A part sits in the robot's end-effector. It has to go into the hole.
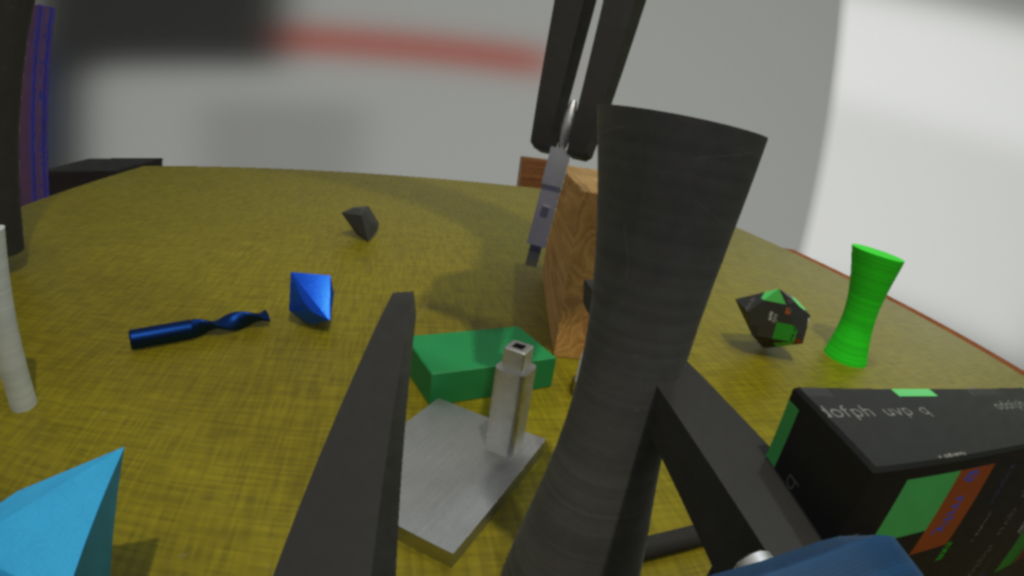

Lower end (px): (531,265)
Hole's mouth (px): (519,346)
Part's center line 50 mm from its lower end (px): (568,121)
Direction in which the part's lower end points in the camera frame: [-0.25, 0.96, 0.12]
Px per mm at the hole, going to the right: 2.9
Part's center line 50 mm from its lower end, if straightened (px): (552,113)
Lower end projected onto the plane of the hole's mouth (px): (519,346)

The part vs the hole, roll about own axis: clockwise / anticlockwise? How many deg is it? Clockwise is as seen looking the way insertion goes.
Can't tell exactly from this view: somewhere between 14 degrees clockwise and 26 degrees anticlockwise. A closer look or another angle would help.

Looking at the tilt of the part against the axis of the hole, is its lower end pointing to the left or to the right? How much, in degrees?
Left, 6 degrees

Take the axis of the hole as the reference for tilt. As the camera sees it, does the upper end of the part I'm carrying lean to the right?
Yes

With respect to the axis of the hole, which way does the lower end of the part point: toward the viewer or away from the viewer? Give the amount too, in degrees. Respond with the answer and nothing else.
Toward, 12 degrees

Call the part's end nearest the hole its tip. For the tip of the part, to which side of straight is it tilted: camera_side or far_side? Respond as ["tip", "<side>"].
["tip", "camera_side"]

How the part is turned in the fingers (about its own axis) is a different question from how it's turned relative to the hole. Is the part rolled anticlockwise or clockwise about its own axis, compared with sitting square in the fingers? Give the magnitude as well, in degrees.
Unclear from this view: probably between 6 degrees clockwise and 35 degrees anticlockwise. A closer look or another angle would help.

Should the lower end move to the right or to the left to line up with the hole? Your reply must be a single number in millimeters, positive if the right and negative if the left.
0

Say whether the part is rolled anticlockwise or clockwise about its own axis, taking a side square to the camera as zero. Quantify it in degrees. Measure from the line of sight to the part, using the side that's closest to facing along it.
Unclear from this view: probably between 15 degrees clockwise and 26 degrees anticlockwise. I'd look again from closer, or from another side.
